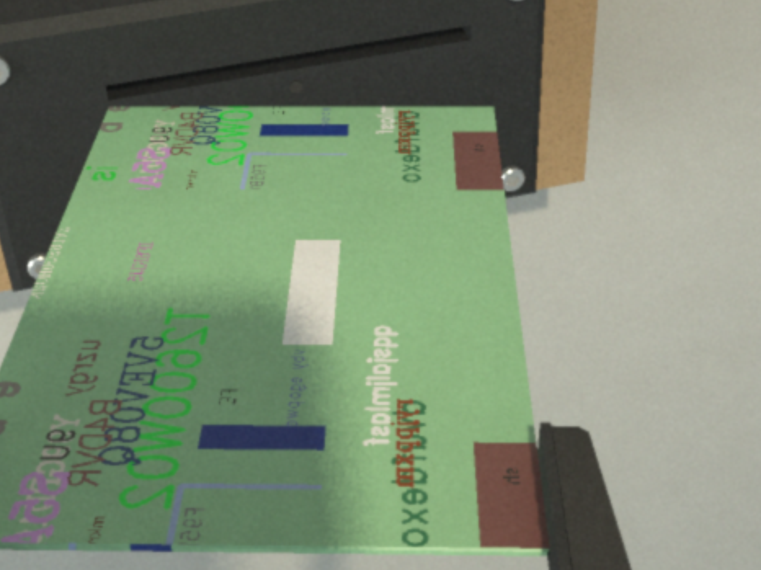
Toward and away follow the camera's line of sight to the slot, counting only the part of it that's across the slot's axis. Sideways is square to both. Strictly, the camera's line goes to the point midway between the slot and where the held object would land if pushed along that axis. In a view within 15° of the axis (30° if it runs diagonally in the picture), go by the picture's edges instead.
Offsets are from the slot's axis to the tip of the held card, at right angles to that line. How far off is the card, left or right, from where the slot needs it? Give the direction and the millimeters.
1.9 mm left

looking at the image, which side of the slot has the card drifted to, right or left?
left

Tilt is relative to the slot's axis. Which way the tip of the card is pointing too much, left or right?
It points too much to the right.

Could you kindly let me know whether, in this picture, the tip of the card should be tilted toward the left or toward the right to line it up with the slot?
The tip should be tilted toward the left.

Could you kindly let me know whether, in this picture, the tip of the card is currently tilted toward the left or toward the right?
The tip is tilted toward the right.

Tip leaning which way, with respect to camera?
Away from the camera.

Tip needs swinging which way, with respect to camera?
Toward the camera.

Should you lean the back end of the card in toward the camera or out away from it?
away

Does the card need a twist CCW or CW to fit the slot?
It needs a 2° twist CCW.
